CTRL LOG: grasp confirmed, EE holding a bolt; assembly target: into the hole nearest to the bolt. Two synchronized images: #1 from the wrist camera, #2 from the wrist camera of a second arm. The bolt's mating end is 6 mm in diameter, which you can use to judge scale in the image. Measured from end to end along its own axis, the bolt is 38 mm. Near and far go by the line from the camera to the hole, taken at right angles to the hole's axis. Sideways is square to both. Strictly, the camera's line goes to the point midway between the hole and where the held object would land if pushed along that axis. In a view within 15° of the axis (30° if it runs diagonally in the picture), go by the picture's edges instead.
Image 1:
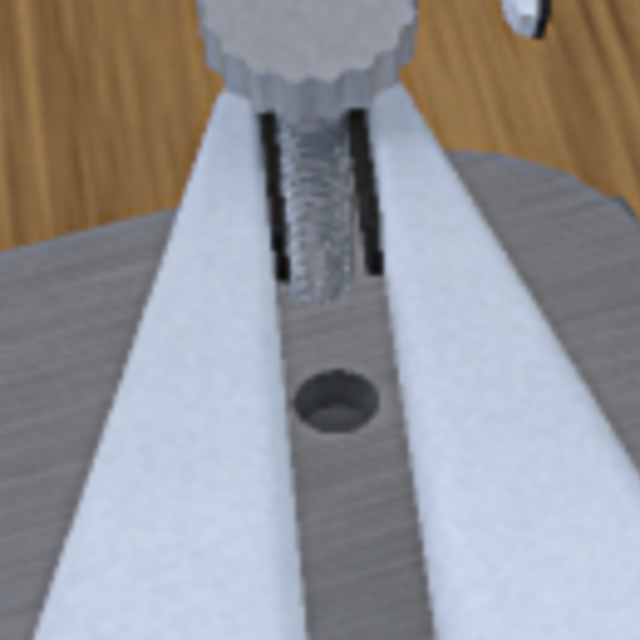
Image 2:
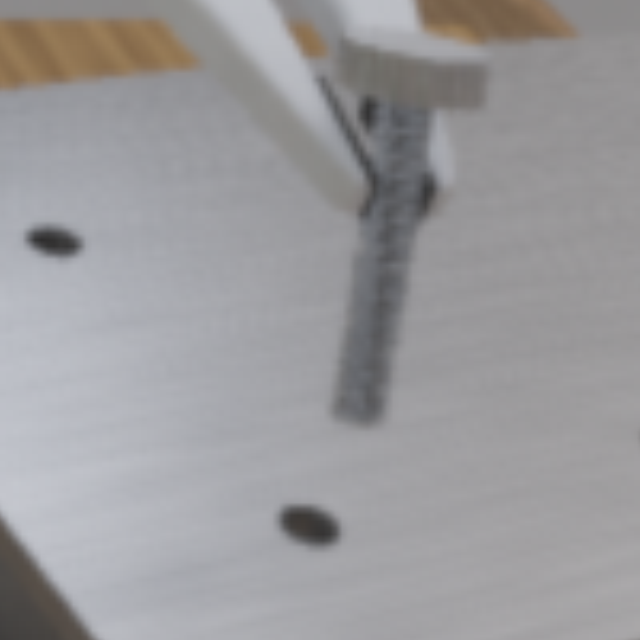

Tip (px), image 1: (315, 273)
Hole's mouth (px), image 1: (336, 401)
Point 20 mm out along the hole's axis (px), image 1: (330, 214)
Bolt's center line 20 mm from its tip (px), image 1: (311, 134)
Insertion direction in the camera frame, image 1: [0.04, 0.80, 0.60]
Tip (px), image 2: (357, 417)
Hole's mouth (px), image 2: (309, 525)
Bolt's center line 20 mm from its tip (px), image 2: (388, 225)
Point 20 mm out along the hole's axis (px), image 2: (361, 371)
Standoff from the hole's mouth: 14 mm
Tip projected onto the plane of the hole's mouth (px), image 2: (320, 524)
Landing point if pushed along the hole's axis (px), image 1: (320, 403)

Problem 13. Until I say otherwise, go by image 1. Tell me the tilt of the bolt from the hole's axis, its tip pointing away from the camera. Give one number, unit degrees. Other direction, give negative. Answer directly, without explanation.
17.2

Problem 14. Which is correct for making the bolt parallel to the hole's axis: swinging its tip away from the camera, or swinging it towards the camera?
Towards

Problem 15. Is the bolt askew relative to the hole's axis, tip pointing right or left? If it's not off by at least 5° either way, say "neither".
neither

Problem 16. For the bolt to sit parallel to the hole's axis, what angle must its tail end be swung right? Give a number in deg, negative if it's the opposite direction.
-0.4

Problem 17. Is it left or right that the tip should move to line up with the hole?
Right
